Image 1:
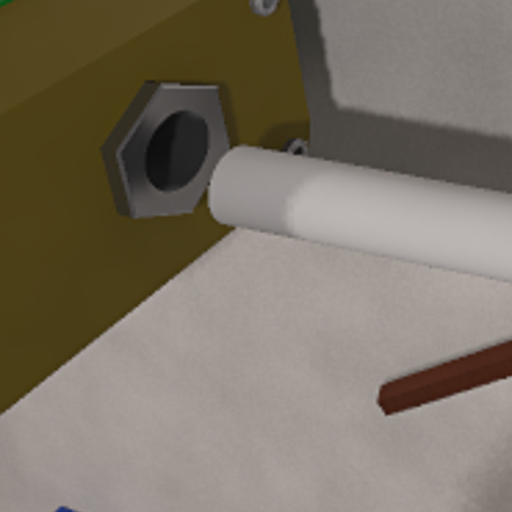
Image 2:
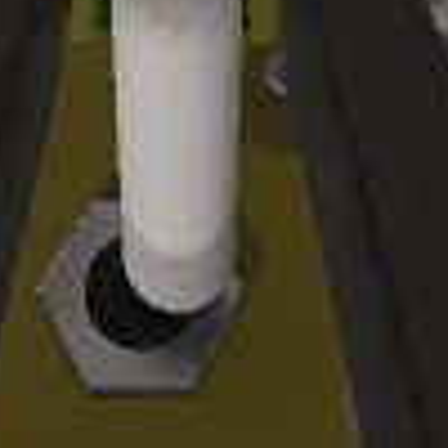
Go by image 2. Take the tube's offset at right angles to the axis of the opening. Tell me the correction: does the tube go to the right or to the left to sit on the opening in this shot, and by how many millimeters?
To the left, 4.0 millimeters

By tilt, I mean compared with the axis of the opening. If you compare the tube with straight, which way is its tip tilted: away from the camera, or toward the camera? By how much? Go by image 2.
Toward the camera, 4 degrees
